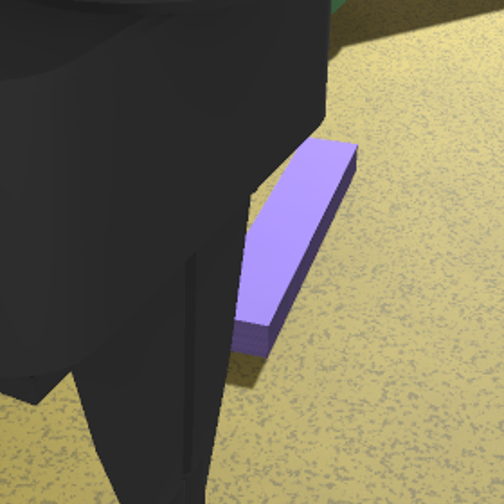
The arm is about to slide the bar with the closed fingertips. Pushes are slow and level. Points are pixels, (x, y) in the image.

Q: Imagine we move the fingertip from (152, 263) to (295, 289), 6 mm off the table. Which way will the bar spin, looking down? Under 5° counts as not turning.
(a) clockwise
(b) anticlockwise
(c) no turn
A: b
